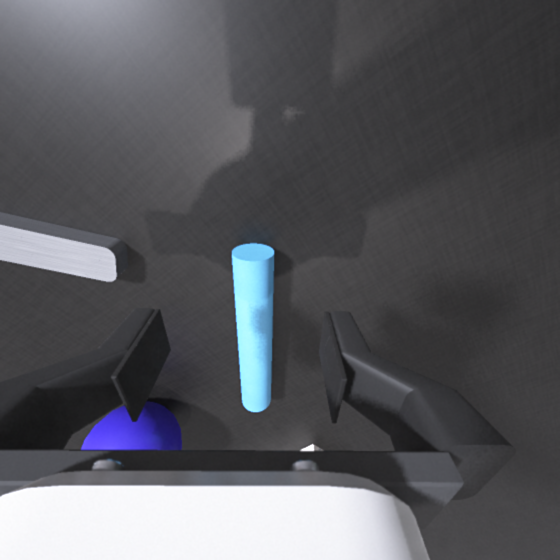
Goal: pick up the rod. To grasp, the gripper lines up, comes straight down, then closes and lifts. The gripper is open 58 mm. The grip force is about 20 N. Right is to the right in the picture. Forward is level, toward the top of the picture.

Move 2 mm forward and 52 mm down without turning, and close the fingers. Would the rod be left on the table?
Yes.
